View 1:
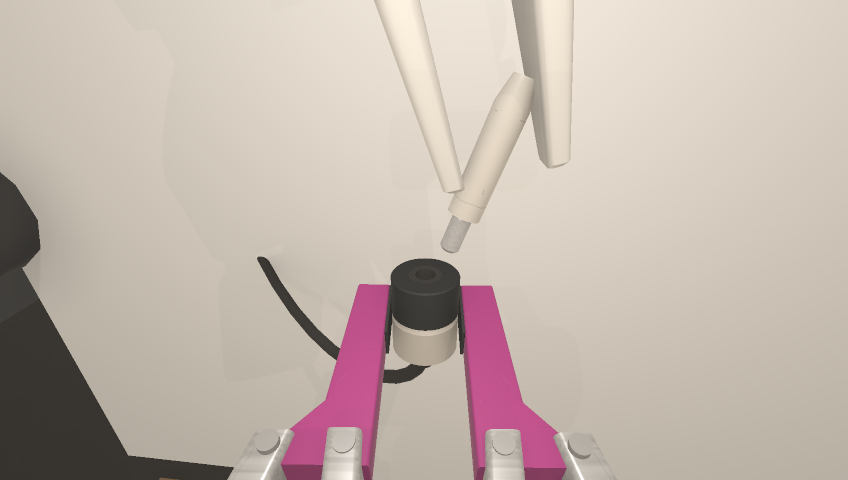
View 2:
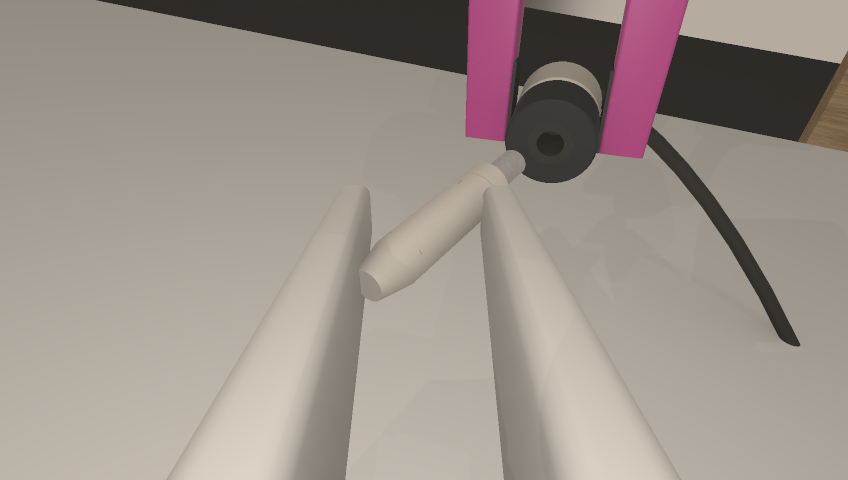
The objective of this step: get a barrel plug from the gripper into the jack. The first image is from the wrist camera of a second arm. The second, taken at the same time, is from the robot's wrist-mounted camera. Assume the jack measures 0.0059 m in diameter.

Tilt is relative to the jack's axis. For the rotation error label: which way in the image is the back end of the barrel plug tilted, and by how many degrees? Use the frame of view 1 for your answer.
Right, 20°
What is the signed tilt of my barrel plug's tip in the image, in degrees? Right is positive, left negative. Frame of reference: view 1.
-20°
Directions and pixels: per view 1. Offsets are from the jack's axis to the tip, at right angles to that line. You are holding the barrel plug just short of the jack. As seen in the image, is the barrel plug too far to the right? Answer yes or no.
Yes
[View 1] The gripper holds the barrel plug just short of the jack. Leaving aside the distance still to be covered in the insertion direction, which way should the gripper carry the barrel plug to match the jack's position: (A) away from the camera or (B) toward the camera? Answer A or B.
B
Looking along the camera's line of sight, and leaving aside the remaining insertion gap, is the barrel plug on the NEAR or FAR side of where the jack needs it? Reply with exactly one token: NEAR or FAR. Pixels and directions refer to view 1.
FAR
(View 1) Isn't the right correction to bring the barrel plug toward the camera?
Yes
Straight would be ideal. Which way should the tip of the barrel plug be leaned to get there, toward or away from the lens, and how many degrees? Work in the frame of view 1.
Away from the lens, 3°
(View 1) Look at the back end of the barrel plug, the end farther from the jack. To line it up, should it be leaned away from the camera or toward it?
Toward it
